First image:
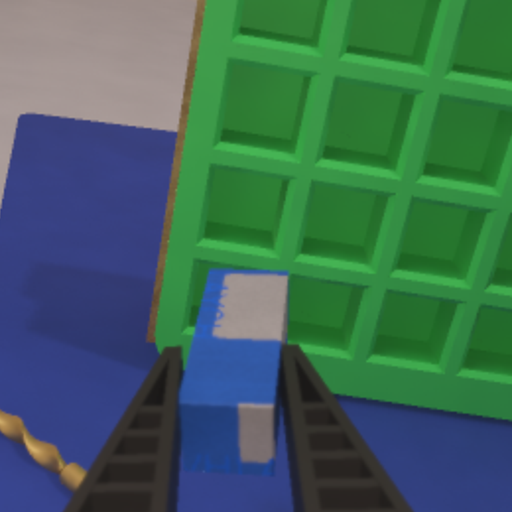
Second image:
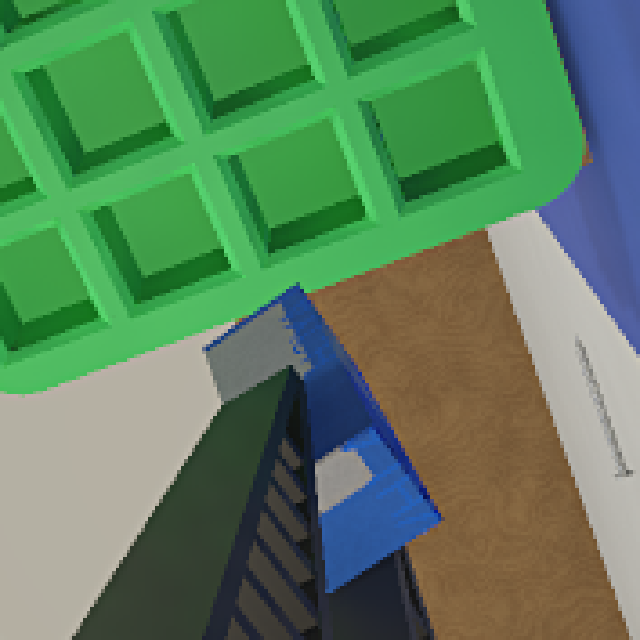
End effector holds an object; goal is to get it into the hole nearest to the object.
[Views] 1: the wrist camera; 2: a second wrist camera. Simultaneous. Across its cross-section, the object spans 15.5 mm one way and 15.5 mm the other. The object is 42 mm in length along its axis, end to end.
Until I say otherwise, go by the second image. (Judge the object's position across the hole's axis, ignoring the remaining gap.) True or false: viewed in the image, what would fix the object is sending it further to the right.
True

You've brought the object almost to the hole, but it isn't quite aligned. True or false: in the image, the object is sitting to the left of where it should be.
True

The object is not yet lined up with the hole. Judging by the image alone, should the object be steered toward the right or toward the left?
Toward the right

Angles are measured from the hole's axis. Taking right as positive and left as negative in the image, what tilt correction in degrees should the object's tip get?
11°

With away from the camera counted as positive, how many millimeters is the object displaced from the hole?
2.8 mm

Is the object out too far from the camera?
Yes

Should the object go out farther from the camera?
No

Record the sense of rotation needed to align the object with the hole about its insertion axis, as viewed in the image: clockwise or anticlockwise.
clockwise

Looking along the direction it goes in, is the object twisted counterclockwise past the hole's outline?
Yes.
